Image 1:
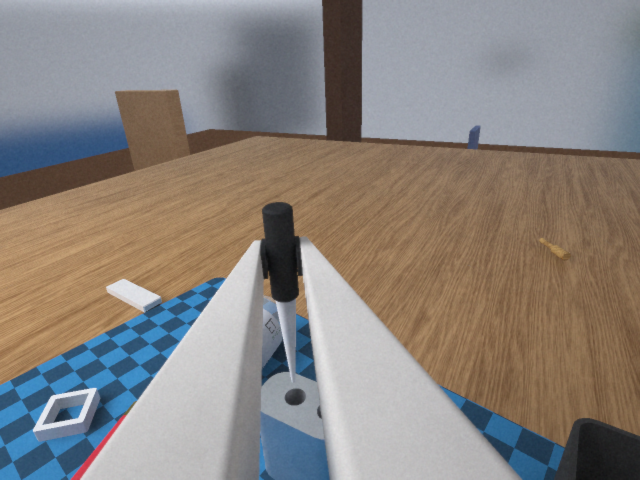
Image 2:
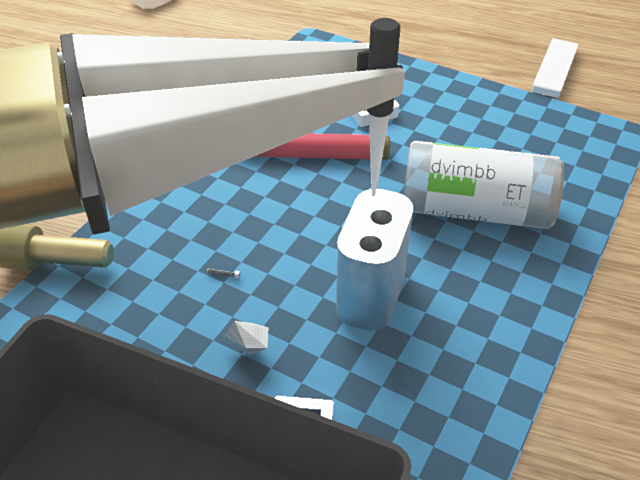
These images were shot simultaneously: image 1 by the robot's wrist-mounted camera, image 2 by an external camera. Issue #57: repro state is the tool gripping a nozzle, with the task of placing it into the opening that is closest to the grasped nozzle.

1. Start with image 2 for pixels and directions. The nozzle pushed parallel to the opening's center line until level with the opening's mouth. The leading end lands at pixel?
x=371, y=219
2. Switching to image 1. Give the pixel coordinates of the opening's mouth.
x=295, y=396
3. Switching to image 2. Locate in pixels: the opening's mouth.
x=381, y=217
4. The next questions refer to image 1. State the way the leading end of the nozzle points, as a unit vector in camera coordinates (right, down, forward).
[0.04, 0.90, 0.43]
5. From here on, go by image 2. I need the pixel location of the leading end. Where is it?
x=373, y=195
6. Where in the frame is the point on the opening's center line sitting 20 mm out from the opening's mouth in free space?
x=383, y=186
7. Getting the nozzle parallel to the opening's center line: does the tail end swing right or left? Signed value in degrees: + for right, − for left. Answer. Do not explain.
0
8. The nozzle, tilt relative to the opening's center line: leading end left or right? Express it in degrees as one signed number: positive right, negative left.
0
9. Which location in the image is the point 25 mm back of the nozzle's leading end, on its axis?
x=376, y=154
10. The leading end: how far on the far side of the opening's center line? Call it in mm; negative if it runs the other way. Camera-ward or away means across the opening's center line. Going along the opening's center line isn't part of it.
-2
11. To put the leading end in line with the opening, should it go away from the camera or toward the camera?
Away
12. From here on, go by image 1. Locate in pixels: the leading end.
x=293, y=381
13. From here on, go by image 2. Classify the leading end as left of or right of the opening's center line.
Left
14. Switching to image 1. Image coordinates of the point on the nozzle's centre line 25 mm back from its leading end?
x=289, y=340
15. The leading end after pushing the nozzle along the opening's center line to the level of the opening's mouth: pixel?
x=295, y=404
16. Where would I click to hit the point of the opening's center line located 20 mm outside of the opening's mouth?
x=292, y=367
